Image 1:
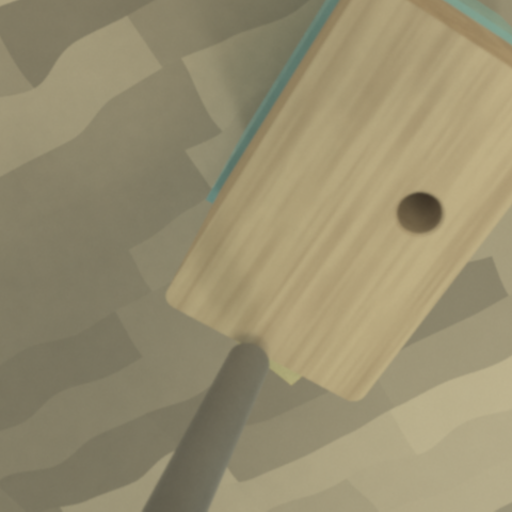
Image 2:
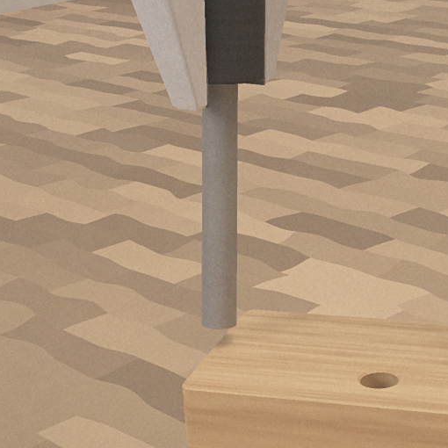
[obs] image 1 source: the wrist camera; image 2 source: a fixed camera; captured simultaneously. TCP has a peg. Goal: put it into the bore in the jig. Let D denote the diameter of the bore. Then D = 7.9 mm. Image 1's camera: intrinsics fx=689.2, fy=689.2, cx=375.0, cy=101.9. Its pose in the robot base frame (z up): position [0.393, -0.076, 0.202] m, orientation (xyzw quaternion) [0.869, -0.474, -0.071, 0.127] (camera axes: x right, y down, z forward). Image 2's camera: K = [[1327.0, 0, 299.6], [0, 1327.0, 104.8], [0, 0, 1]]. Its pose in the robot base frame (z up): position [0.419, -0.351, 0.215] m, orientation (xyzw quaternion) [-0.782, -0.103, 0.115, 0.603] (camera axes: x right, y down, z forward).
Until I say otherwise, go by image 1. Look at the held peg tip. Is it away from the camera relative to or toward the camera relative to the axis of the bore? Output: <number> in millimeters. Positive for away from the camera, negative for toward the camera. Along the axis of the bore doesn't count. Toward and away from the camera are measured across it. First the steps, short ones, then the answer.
Image 1: tip at [248, 362], bore at [419, 214]
Image 2: tip at [219, 324], bore at [379, 378]
Let g be the gap along the axis, d the offset away from image 1's camera, and s the offset to the right in image 1
s ≈ -26.8 mm
In image 1 it looks 21.9 mm out along the axis: 0.44 g + 0.87 d + 0.23 s = 21.9
In image 2 it looks 13.0 mm out along the axis: 0.9 g - 0.08 d - 0.43 s = 13.0
Solving: g = 4.3 mm, d = 30.1 mm
Answer: 30.1

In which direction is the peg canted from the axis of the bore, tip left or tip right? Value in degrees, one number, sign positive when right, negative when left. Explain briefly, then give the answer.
Tip at [248, 362]
30 mm back along its center line: [186, 488]
If it were straight, that would be at [208, 506]
The difference has a component of 23.3 px left
At about 7.46 px/mm, that's 23.3 / 7.46 = 3.1 mm
Its tail end leans asin(3.1 / 30) = 6° that way, so its tip points right
Answer: 6

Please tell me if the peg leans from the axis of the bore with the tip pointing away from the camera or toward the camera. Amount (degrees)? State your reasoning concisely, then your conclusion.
Tip at [248, 362]
30 mm back along its center line: [186, 488]
If it were straight, that would be at [208, 506]
The difference has a component of 14.7 px toward the camera
At about 5.84 px/mm, that's 14.7 / 5.84 = 2.5 mm
Its tail end leans asin(2.5 / 30) = 5° that way, so its tip points away from the camera
Answer: away, 5 degrees

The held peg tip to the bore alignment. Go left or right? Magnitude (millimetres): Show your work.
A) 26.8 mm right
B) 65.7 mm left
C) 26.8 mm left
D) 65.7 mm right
Tip at [248, 362], bore at [419, 214]
Gap along the axis ≈ 4.3 mm
Pushed straight in, it lands at [252, 347]
Its miss has a component of 151.3 px left
Scale that way ≈ 5.64 px/mm
Offset = 151.3 / 5.64 = 26.8 mm
Answer: A
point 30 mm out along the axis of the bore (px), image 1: [433, 316]
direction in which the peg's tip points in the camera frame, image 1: [0.10, -0.19, 0.98]
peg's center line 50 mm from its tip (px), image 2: [219, 98]
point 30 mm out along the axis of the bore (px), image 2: [372, 240]
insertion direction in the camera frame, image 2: [0.06, 0.97, 0.25]
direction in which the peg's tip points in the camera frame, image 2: [-0.01, 0.99, 0.13]
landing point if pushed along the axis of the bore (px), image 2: [220, 342]
